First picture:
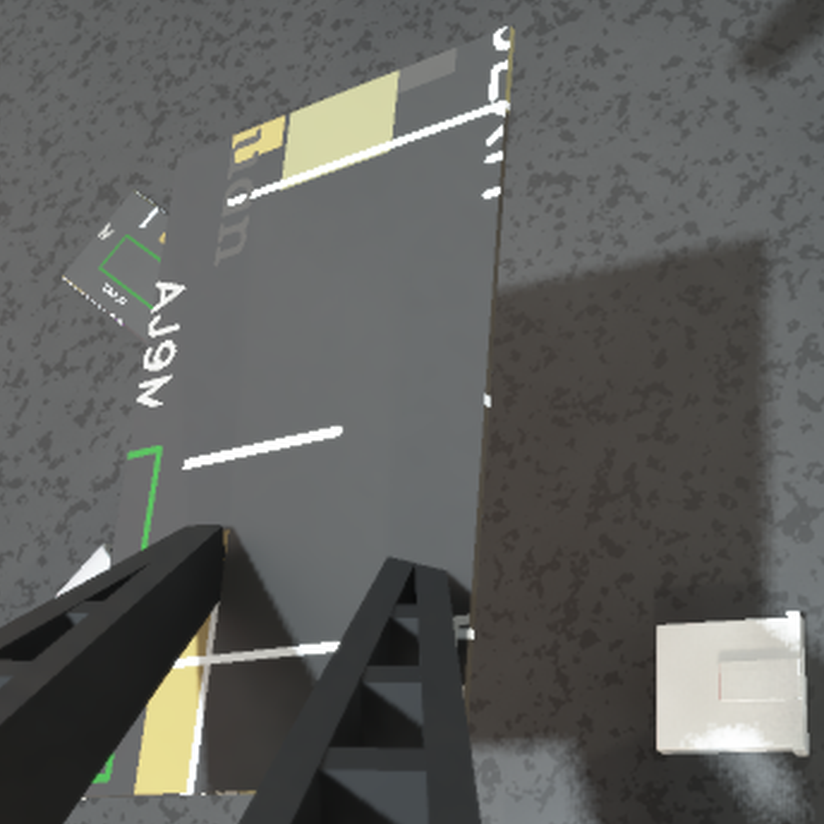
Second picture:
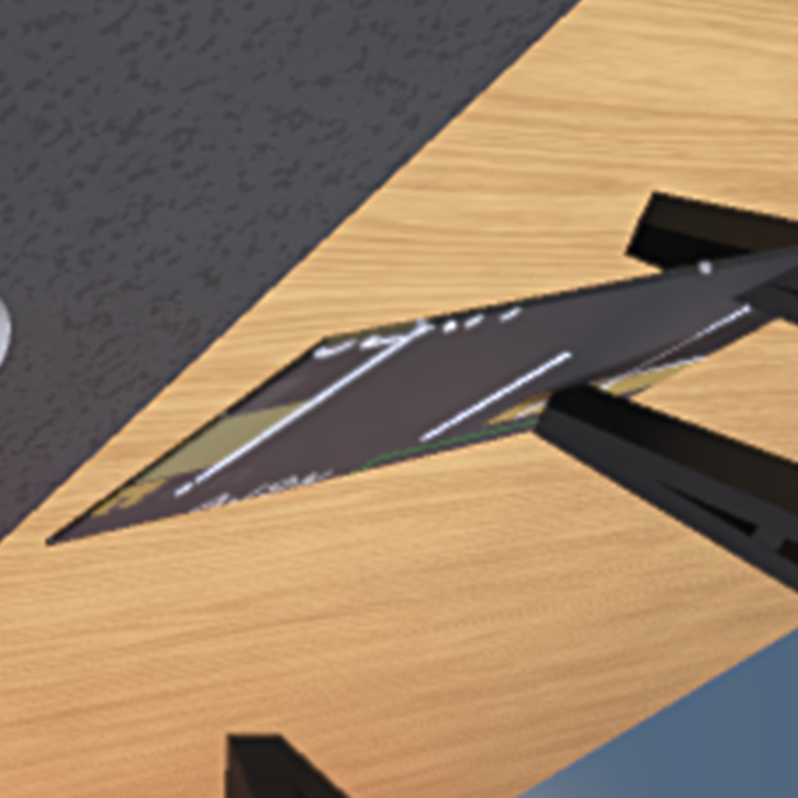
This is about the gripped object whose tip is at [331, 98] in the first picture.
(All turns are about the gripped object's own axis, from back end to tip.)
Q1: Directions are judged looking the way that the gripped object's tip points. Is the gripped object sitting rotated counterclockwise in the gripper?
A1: Yes
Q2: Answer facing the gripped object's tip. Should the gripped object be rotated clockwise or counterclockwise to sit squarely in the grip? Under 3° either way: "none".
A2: Counterclockwise
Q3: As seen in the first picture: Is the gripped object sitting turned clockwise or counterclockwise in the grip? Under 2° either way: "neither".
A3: Counterclockwise
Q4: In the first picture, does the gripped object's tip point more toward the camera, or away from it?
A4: Away
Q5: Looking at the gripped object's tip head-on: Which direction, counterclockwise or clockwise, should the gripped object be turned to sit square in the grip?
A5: Counterclockwise
